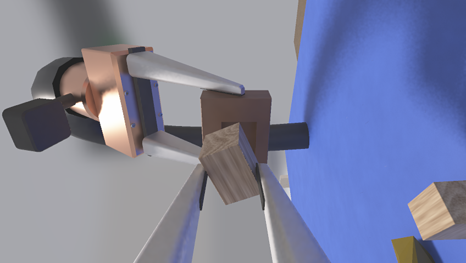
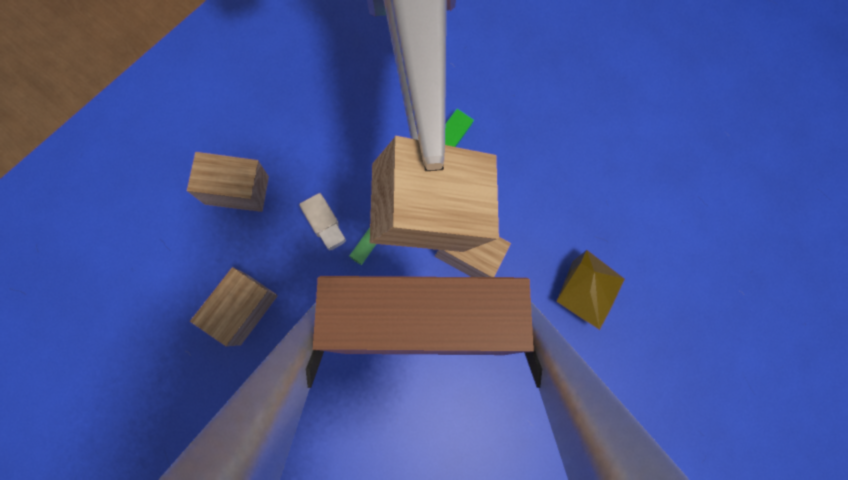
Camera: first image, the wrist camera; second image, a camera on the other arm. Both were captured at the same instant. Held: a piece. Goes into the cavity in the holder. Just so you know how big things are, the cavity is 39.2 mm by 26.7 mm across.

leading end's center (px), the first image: (233,151)
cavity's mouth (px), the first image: (238,144)
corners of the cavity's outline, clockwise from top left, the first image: (221,121), (256,121), (254,165), (222,165)
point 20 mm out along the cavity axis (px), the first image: (239,158)
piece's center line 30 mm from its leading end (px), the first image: (231,176)
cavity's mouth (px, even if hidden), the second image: (444,291)
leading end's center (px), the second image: (432,241)
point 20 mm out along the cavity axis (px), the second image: (444,236)
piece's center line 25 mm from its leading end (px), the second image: (432,173)
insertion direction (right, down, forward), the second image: [-0.01, 0.96, -0.27]
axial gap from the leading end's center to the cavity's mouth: 17 mm
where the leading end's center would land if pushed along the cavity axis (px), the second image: (432,289)
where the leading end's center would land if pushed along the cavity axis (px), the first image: (233,139)
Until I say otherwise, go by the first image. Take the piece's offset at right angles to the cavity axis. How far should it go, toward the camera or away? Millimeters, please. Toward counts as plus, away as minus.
-5 mm
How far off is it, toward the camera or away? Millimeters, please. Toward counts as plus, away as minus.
+5 mm
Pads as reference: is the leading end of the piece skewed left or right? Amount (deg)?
right, 2.4°
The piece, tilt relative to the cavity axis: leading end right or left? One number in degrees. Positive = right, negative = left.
2.4
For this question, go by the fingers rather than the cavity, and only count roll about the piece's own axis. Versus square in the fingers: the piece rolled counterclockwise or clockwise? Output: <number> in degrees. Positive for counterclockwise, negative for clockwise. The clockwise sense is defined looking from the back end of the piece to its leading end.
24.0
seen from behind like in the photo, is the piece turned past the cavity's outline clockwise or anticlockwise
anticlockwise
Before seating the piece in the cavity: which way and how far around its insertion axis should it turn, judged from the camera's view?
clockwise 24.0°
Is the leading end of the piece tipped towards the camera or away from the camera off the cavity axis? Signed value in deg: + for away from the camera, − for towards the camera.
0.2
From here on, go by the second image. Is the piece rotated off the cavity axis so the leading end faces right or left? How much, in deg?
right, 0.1°
